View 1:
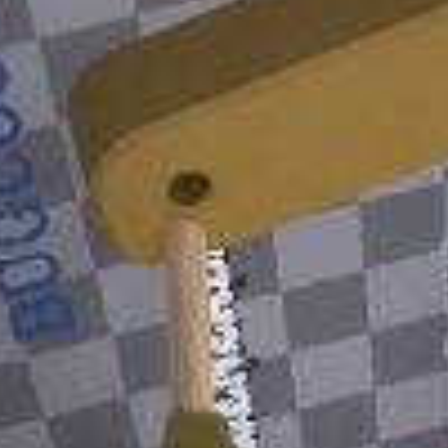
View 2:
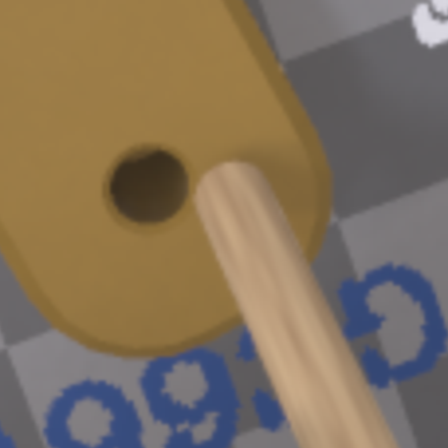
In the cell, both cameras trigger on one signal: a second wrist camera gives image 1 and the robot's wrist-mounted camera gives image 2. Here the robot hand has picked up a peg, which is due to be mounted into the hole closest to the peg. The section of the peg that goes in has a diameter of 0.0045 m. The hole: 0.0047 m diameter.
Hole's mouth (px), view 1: [189, 192]
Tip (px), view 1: [185, 237]
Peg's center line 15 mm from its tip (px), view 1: [189, 335]
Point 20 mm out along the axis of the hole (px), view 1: [233, 310]
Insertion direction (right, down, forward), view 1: [-0.21, -0.62, 0.75]
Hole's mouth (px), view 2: [150, 188]
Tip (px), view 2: [232, 195]
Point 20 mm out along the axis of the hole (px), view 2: [181, 292]
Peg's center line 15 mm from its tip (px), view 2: [287, 315]
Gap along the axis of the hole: 2.0 mm
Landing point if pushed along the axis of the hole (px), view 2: [228, 186]
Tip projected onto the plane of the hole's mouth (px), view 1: [181, 226]

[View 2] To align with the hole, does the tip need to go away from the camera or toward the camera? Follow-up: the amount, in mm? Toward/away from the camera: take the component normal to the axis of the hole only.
1.5 mm toward

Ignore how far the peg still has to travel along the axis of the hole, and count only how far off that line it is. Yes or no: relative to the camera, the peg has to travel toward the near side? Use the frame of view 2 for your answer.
Yes

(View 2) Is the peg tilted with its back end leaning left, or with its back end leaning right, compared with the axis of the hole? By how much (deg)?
2° right

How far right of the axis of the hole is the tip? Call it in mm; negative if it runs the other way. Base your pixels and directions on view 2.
4.4

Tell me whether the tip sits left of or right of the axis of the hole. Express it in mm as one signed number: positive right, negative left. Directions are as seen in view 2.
4.4

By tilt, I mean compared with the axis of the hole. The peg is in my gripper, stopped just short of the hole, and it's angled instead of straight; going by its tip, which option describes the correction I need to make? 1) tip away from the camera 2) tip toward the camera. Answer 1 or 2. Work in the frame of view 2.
1

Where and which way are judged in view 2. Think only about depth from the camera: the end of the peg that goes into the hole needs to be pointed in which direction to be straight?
Away from the camera

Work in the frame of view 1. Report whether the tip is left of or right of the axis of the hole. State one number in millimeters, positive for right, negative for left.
-2.1

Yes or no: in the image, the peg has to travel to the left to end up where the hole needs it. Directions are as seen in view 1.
No

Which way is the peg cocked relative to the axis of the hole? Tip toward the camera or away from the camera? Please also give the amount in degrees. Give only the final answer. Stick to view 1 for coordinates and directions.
0°

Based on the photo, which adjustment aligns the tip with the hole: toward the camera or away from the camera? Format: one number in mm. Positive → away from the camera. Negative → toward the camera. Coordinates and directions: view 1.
-4.2

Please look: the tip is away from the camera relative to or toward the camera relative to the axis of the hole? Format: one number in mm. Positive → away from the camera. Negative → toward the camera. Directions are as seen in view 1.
4.2
